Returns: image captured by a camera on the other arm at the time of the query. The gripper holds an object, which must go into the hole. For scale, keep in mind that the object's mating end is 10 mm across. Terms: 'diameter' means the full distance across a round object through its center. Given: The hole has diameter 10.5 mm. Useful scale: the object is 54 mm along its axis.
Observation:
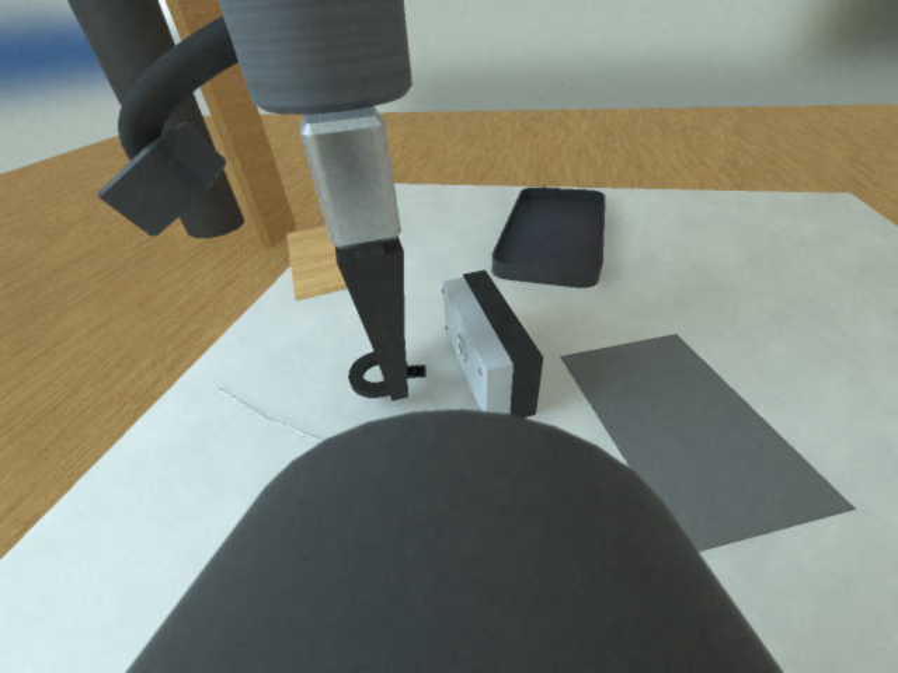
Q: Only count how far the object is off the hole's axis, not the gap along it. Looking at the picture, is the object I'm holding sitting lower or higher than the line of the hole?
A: lower

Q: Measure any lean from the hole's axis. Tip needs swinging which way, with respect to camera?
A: Away from the camera.

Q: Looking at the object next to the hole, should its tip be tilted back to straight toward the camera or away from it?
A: Its tip should be tilted back away from the camera.

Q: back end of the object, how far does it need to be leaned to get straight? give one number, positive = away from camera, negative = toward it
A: -11°

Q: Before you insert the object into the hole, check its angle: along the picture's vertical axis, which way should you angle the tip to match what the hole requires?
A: Up

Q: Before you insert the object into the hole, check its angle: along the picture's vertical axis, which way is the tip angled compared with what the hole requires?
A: Down
